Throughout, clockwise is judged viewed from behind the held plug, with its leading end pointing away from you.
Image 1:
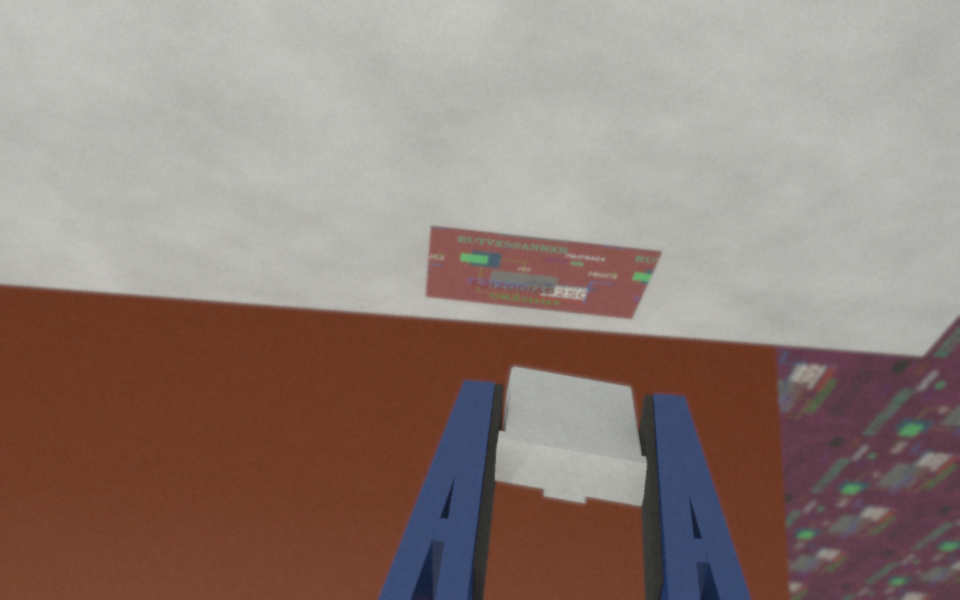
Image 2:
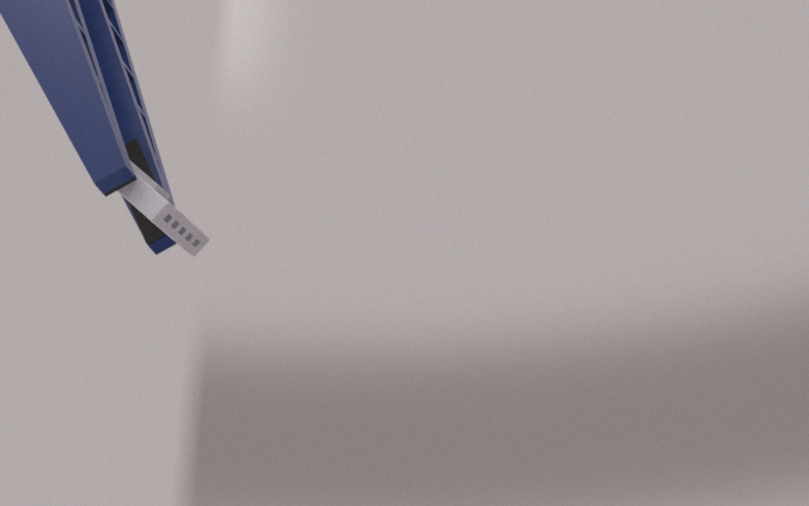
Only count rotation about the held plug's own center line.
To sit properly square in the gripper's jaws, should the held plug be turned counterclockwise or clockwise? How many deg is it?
Counterclockwise, 7 degrees
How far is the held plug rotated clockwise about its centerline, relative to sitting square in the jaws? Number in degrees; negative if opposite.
+7
